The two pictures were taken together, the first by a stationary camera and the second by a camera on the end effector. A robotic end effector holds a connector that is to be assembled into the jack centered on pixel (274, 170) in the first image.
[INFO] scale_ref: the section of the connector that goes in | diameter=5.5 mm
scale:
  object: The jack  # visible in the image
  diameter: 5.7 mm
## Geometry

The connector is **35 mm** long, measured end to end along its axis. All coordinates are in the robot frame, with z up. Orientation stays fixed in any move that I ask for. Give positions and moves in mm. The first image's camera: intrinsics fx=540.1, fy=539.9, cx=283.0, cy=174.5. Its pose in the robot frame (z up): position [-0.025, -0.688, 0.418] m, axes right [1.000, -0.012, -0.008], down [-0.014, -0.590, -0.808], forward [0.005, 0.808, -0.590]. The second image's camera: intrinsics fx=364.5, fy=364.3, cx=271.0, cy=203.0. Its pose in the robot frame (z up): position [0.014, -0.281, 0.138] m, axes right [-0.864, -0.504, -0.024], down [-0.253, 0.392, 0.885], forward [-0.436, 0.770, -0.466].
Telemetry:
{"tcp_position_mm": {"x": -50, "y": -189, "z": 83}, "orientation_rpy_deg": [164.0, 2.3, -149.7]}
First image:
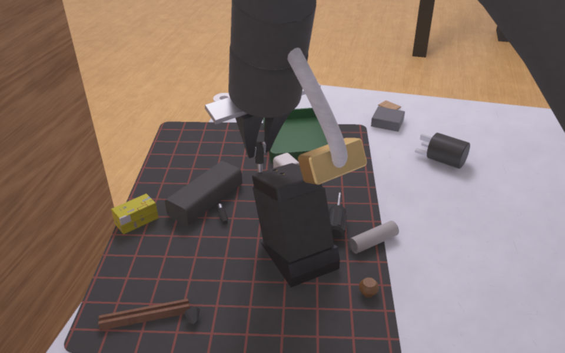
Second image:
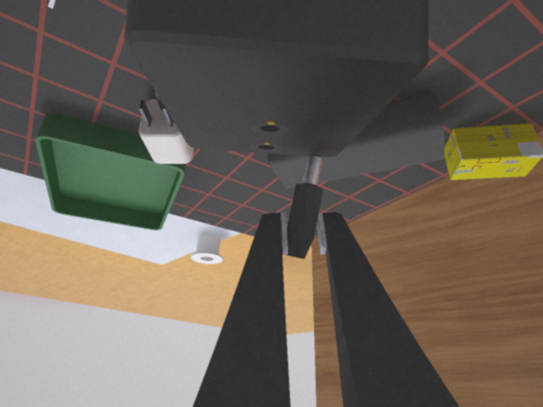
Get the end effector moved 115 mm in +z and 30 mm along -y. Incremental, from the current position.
{"x": 0, "y": -30, "z": 115}
